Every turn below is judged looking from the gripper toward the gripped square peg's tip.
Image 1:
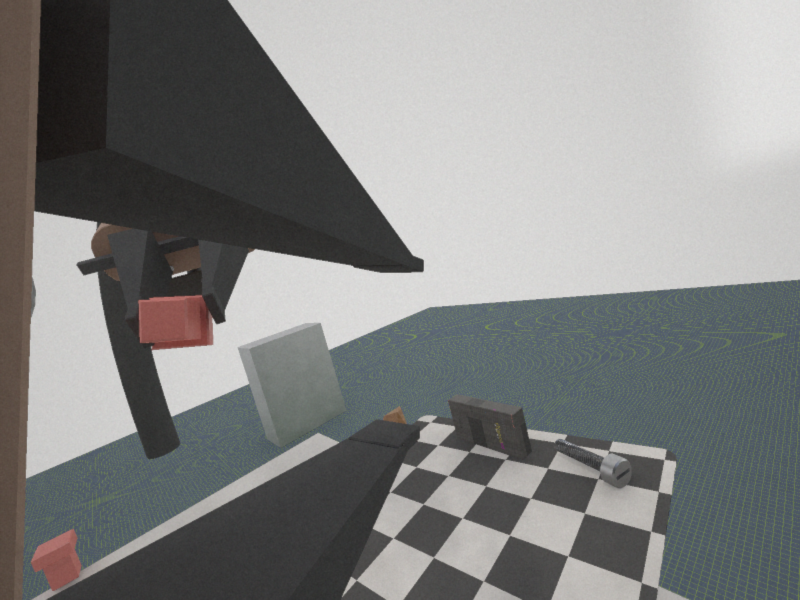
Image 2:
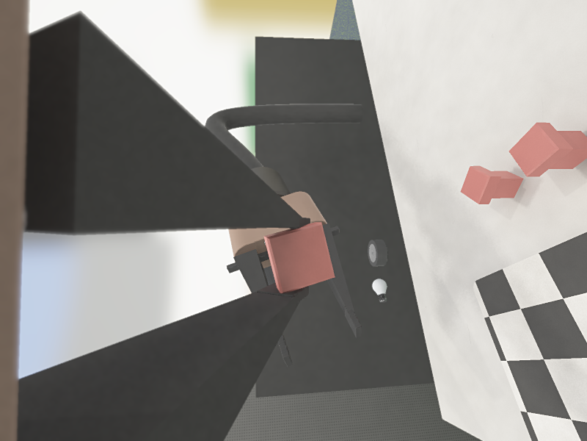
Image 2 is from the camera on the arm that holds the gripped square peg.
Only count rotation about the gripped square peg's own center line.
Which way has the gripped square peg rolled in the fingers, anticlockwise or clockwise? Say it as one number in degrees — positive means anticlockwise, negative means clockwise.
+16
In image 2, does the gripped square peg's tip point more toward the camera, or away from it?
away
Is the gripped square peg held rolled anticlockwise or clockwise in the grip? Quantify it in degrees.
anticlockwise, 16°
